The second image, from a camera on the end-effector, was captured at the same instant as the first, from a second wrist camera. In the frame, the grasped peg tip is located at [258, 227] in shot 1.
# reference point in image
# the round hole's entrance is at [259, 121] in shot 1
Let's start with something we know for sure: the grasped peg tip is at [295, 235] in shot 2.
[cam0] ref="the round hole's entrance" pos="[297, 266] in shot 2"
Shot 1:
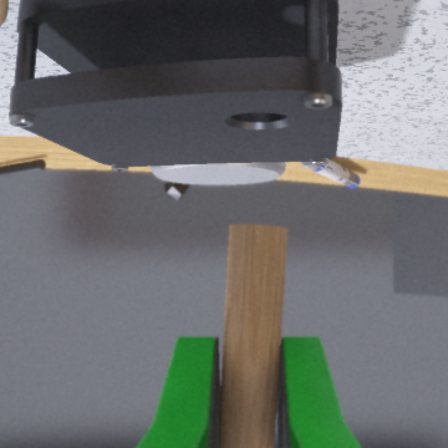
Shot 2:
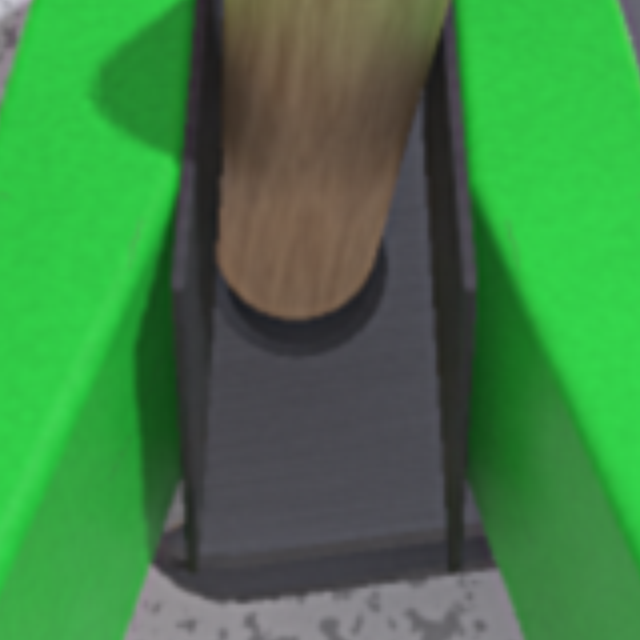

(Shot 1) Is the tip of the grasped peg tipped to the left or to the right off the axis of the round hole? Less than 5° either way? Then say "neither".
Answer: neither
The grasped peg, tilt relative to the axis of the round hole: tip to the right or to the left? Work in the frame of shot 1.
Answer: right
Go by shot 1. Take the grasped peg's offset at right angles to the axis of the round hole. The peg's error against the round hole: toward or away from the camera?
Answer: Toward
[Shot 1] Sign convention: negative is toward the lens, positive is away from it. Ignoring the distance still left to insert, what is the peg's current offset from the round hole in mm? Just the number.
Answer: -5
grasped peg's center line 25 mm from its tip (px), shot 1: [252, 333]
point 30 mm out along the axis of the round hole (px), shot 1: [259, 241]
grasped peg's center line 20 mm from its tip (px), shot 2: [308, 160]
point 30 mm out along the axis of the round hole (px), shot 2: [294, 165]
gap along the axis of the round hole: 27 mm
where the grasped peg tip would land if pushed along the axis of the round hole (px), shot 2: [299, 318]
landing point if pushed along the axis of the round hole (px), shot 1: [258, 116]
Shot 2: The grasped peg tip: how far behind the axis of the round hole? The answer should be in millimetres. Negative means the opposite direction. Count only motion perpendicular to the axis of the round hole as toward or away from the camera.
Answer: -5
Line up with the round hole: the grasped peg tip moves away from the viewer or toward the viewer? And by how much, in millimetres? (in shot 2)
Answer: 5 mm away
